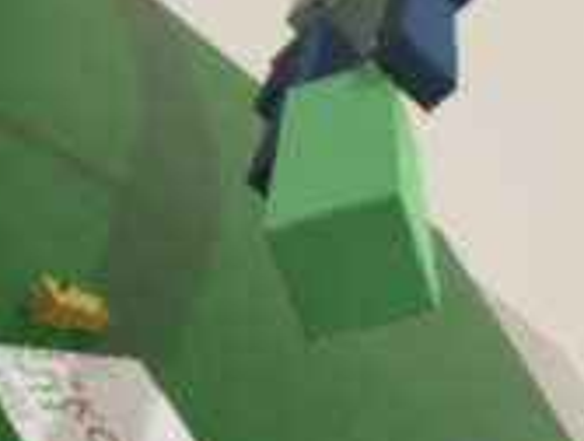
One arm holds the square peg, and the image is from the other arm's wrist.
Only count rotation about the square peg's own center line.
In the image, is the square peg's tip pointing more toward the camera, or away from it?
Toward
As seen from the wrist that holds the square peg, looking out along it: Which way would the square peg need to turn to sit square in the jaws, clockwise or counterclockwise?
Clockwise
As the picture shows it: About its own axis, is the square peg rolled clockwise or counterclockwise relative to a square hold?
Clockwise
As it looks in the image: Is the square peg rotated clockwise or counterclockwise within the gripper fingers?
Clockwise
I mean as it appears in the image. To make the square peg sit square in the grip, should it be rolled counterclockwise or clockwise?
Counterclockwise
